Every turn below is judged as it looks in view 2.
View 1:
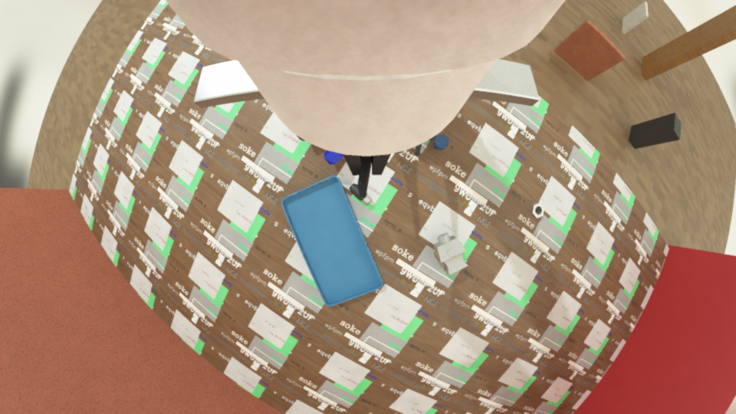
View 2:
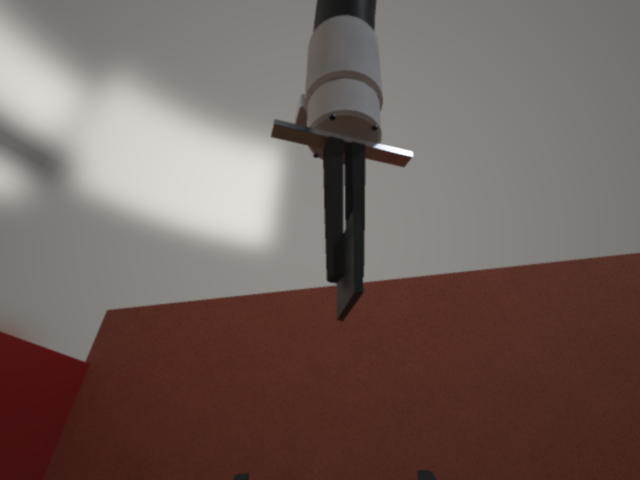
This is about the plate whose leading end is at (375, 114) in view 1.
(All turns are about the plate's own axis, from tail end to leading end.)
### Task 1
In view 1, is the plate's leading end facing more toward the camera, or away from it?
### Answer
away
